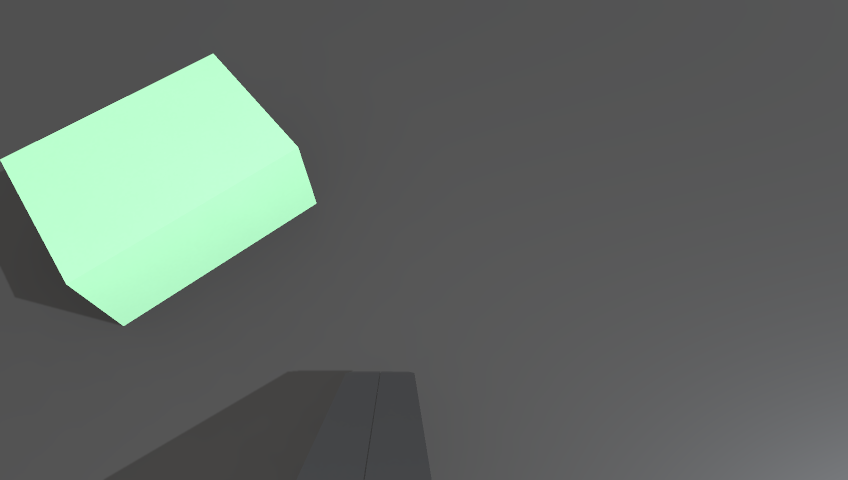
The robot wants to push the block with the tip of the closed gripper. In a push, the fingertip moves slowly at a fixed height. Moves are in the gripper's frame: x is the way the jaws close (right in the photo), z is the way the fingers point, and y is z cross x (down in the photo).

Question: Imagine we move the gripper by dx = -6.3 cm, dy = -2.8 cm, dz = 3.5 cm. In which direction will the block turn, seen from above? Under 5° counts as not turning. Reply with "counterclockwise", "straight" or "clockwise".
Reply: clockwise

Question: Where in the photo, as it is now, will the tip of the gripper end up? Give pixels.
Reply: [135, 200]
